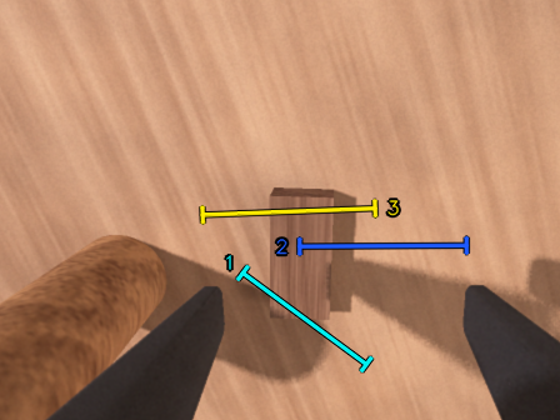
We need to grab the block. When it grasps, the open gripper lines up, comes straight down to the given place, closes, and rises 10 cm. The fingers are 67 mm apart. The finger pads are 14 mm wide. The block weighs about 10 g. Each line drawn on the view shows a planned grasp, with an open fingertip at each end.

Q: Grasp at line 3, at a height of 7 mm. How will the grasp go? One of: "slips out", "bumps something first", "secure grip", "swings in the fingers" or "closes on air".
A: secure grip
